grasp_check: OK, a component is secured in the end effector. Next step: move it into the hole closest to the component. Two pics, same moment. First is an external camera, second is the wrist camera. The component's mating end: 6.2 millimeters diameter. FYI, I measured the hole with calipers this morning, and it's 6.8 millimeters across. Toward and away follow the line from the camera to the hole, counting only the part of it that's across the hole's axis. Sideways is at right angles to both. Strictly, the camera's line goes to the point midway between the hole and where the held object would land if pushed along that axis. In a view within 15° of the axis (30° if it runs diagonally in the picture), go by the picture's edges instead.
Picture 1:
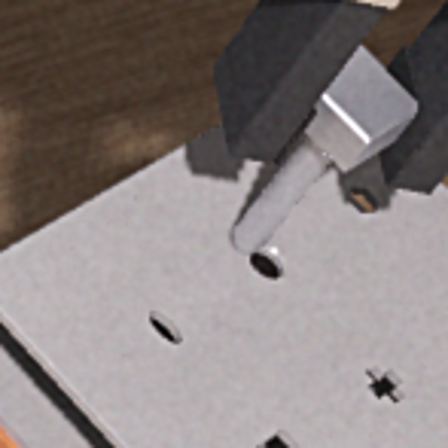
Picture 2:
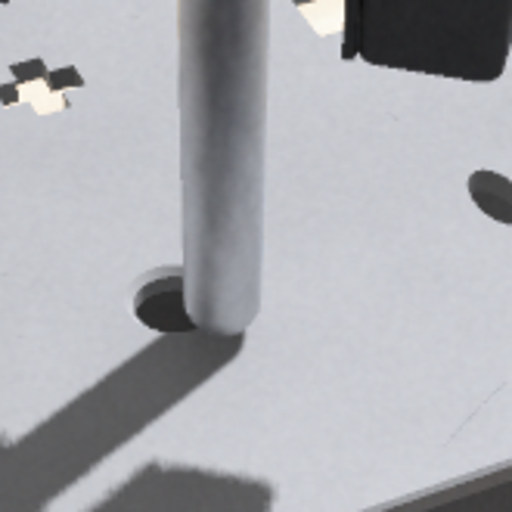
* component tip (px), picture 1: (242, 246)
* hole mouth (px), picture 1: (267, 261)
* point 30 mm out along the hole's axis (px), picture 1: (345, 161)
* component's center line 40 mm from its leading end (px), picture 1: (346, 111)
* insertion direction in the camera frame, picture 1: [-0.32, 0.63, 0.71]
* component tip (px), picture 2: (222, 326)
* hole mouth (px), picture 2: (173, 298)
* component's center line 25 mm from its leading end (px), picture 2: (223, 26)
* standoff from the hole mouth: 0.2 mm
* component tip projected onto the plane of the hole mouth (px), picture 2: (222, 328)
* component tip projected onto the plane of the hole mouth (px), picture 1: (242, 247)

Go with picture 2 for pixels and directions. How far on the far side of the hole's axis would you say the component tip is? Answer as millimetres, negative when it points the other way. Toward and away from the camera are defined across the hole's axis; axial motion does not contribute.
-3.6
